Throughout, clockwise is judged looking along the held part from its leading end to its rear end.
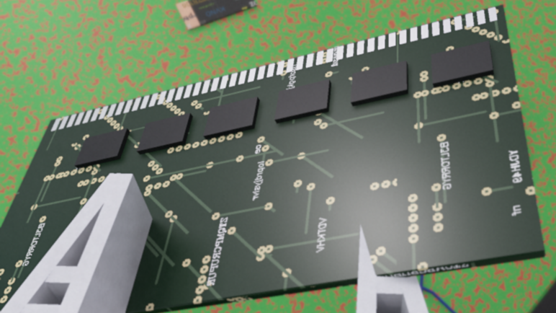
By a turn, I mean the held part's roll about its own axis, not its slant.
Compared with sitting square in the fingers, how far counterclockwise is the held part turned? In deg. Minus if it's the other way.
-19.6

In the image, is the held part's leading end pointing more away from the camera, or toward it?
Away
